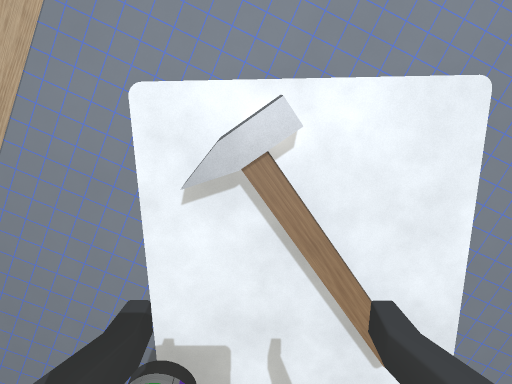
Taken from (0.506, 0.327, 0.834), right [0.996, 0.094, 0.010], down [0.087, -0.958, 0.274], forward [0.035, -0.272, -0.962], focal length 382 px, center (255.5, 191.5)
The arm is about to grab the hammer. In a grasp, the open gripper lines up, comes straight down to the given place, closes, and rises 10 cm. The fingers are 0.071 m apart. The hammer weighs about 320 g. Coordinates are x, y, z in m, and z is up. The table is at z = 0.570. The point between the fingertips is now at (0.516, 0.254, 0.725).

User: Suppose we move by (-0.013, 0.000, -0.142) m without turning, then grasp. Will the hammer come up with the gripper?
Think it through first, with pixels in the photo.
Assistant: Open fingertips: (185, 192) and (289, 193)
Their height above the table: 0.013 m
Way in: a finger hits the hammer at (182, 189).
Answer: No
